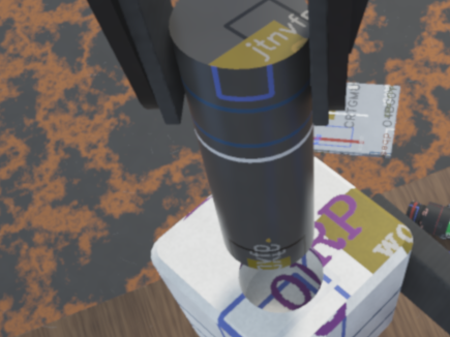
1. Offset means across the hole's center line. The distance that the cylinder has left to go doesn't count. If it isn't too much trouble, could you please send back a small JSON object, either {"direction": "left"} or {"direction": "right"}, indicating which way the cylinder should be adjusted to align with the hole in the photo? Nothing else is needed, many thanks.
{"direction": "right"}
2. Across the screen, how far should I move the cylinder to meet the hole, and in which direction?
1 mm to the right
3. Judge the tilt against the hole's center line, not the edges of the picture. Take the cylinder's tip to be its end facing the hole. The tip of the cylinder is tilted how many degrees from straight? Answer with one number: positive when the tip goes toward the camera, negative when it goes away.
+5.3°
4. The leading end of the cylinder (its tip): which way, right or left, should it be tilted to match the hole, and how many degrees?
Right, 2.4°
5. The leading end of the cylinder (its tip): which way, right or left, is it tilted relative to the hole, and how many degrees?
Left, 2.4°
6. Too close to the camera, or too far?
Too far.
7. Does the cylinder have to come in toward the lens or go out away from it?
in
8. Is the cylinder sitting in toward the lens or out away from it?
out
